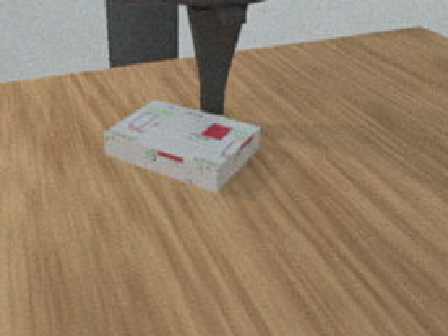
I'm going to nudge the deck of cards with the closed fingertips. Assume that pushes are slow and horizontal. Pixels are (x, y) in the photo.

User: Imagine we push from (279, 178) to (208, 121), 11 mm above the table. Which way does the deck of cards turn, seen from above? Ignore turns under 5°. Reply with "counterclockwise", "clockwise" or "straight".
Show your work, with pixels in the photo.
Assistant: In the photo, it goes mostly left.
The center of mass is at (181, 141). Projected to the push's height, it's at (181, 136).
The push's line passes above the center of mass.
Pushing left, above the center of mass, turns it counterclockwise.
Answer: counterclockwise
